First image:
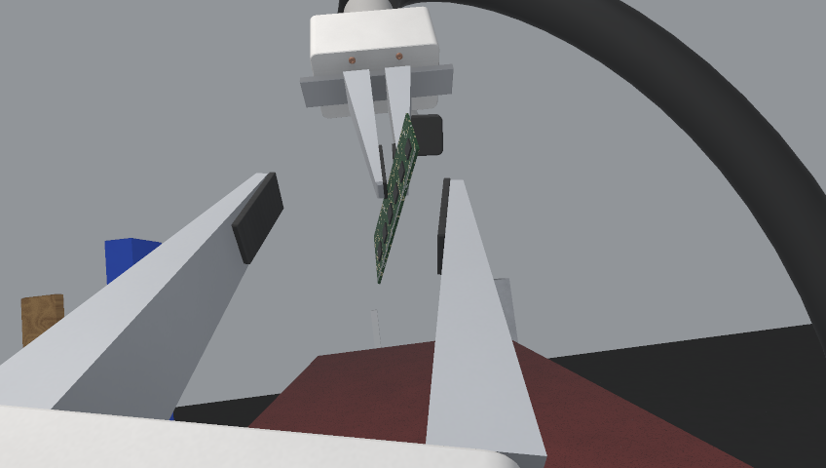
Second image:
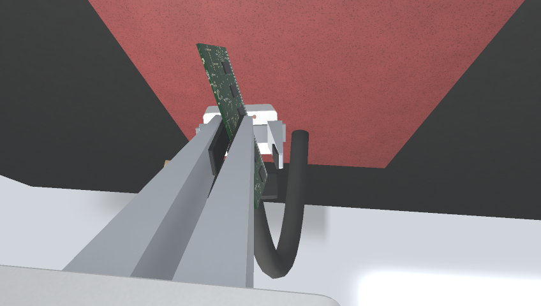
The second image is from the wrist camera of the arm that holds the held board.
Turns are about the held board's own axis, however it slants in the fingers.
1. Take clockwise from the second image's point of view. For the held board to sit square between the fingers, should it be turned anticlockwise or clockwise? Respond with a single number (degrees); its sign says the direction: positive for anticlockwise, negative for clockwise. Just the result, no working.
-18
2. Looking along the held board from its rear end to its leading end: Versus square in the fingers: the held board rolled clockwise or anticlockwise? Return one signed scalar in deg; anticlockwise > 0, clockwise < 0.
18
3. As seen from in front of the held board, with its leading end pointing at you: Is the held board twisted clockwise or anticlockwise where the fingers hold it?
clockwise
